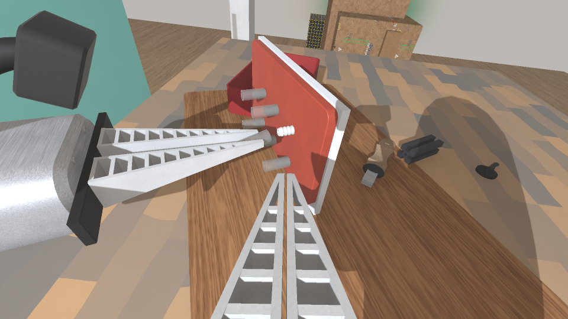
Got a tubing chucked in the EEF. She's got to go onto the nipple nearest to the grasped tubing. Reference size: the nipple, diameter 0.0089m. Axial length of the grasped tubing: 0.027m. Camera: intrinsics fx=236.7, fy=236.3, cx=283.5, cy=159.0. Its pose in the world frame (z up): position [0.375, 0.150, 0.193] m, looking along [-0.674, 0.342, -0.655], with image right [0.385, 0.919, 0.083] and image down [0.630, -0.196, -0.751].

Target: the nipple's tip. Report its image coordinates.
[278, 132]

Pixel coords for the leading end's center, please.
[269, 135]

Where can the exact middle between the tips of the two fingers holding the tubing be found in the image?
[260, 138]

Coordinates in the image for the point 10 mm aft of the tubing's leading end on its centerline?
[259, 139]

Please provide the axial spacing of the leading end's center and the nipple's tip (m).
0.009 m

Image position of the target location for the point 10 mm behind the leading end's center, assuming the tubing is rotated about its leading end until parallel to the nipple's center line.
[258, 137]

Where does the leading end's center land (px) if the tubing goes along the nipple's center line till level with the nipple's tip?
[278, 133]

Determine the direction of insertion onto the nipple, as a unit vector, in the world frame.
[0.00, 1.00, 0.00]

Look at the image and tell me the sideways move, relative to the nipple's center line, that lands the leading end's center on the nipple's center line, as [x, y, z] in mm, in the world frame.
[0.0, 0.0, 1.5]

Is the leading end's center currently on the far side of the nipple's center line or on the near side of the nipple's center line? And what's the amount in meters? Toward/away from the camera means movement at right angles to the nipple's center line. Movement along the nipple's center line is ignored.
Unclear from this view: somewhere between 0.001 m to the near side and 0.010 m to the far side. A closer look or another angle would help.
